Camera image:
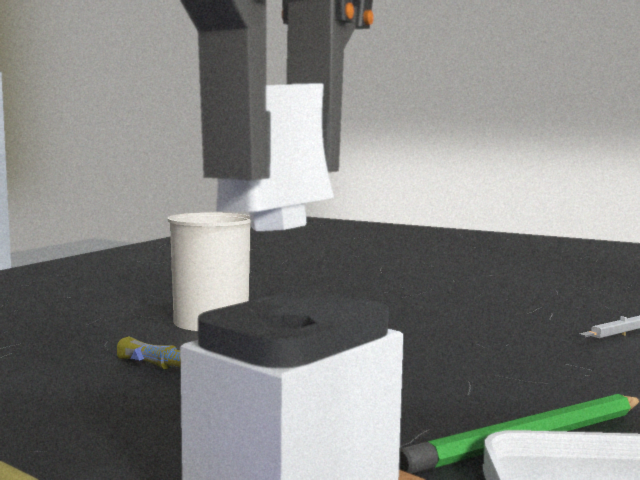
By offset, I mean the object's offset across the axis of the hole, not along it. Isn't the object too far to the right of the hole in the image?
No
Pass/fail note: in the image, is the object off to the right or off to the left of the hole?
Off to the left
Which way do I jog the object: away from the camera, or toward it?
away
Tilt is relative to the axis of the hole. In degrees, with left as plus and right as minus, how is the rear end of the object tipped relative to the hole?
+6°
